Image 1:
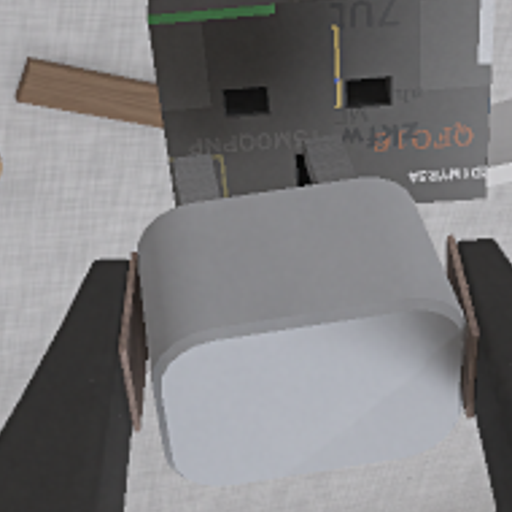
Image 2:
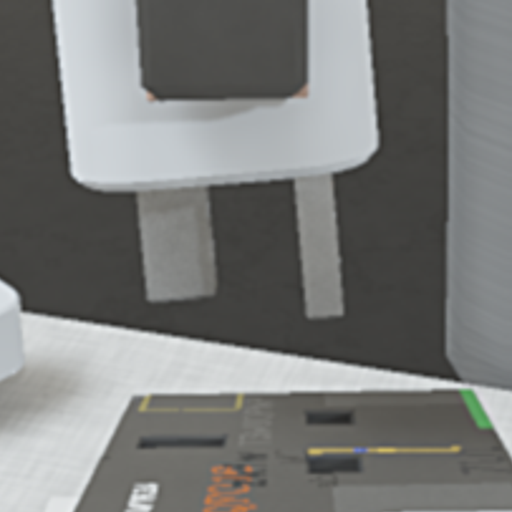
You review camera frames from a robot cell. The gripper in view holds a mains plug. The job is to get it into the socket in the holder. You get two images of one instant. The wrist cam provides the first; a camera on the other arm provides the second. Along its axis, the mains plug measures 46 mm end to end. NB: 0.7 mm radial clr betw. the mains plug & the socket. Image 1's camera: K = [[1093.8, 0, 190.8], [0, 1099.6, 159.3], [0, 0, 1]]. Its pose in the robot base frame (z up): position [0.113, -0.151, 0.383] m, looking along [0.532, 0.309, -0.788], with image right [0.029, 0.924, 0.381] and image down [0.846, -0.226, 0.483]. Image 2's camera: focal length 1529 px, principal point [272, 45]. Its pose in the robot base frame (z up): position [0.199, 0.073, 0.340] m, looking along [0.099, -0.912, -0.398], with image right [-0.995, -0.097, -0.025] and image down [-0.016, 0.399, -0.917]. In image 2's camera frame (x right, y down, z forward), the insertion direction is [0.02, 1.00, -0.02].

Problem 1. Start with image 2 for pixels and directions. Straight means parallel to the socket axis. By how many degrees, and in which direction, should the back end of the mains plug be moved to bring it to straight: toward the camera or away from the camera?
8°, away from the camera
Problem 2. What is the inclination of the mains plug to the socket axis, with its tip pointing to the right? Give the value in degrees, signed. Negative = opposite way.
4
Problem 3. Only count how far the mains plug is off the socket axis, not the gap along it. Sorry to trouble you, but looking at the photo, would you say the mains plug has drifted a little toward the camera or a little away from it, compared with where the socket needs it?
away
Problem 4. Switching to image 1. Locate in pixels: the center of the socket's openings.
[309, 141]
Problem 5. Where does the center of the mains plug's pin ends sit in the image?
[260, 196]
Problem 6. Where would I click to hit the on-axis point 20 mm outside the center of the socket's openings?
[315, 206]
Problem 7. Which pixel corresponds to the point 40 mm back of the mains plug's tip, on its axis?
[305, 371]
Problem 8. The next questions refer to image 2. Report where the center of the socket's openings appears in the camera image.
[248, 440]
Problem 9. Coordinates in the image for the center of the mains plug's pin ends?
[245, 290]
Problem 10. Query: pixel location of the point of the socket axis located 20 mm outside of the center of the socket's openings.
[244, 263]
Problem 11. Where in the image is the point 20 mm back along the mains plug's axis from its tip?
[229, 127]
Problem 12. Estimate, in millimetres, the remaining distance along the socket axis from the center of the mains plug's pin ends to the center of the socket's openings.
15.6 mm
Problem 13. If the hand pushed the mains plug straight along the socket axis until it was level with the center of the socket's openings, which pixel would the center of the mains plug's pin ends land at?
[247, 421]
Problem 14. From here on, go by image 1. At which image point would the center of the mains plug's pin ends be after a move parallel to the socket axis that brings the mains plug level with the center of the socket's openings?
[259, 146]
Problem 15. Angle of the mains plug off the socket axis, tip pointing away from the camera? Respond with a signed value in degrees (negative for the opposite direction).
-4
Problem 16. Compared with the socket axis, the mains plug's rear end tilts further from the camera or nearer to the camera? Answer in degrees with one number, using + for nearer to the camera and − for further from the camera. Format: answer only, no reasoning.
-4
